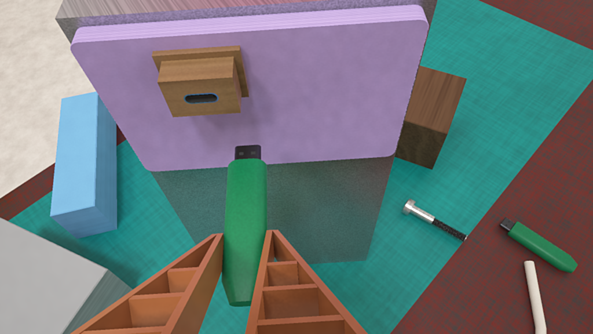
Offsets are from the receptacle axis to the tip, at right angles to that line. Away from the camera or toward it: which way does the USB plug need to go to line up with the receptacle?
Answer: toward

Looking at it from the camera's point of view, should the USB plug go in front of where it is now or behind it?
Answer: front

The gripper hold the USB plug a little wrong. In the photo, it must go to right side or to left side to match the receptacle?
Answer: Left side

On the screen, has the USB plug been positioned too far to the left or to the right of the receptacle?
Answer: It has been positioned too far to the right.

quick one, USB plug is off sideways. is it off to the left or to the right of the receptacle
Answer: to the right
